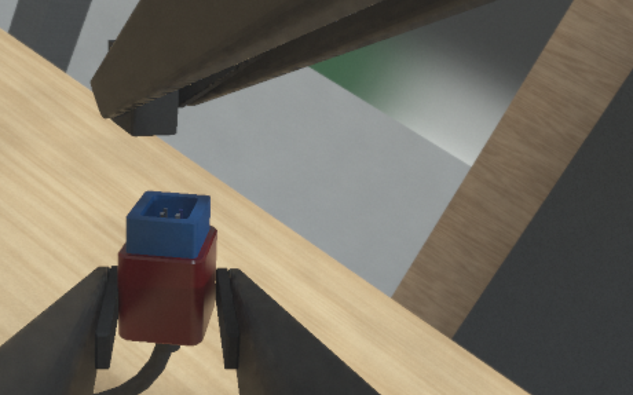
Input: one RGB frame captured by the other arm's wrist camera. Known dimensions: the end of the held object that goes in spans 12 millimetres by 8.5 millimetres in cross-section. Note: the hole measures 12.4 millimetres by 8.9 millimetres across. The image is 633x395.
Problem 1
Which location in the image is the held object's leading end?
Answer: [142, 127]
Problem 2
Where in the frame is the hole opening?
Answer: [170, 206]
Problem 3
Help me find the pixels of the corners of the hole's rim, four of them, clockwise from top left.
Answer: [154, 194], [199, 198], [187, 219], [138, 215]
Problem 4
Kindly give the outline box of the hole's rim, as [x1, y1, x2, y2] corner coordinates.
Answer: [138, 194, 199, 219]
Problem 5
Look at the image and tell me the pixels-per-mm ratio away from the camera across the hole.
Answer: 1.8
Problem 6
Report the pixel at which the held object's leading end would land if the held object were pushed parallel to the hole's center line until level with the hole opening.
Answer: [143, 210]
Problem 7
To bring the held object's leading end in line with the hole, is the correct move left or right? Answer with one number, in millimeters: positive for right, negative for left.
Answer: 5.0
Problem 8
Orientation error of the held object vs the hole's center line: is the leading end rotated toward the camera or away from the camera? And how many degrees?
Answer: away, 1°
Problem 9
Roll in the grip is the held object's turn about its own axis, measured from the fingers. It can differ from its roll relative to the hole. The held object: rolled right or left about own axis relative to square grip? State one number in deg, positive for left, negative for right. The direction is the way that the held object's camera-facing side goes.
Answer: 17
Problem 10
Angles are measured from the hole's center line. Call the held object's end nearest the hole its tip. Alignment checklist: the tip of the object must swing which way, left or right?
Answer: right
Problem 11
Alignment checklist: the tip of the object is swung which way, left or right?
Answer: left
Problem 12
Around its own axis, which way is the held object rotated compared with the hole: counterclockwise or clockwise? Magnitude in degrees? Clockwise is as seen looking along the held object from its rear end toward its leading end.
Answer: counterclockwise, 34°
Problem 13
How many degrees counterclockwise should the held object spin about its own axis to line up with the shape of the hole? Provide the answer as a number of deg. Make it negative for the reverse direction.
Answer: -34
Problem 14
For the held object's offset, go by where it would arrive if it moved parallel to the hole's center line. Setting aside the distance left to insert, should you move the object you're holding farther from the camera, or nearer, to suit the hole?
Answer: Farther
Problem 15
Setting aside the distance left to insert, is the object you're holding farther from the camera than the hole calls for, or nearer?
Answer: Nearer
